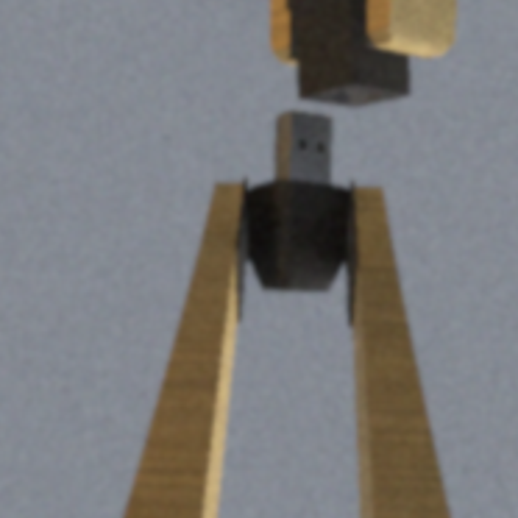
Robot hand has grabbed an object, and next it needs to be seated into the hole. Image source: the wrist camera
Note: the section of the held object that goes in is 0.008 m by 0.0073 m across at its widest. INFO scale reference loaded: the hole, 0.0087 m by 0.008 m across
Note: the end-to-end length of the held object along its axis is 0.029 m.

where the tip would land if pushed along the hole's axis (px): (300, 109)

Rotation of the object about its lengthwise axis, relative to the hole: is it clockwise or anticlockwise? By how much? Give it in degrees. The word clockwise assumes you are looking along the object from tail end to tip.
Can't tell exactly from this view: probably between 6° clockwise and 21° anticlockwise. A closer look or another angle would help.
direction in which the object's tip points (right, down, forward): [0.03, -0.99, 0.13]
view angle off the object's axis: 77°
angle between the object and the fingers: 46°
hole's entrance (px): (354, 97)
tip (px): (300, 116)

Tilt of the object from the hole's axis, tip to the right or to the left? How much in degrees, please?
3° right

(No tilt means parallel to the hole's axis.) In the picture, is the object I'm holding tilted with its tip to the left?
No
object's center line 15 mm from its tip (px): (298, 204)

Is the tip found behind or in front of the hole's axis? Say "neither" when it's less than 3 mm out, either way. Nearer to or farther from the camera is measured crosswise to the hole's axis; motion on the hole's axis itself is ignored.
behind
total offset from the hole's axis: 12.5 mm
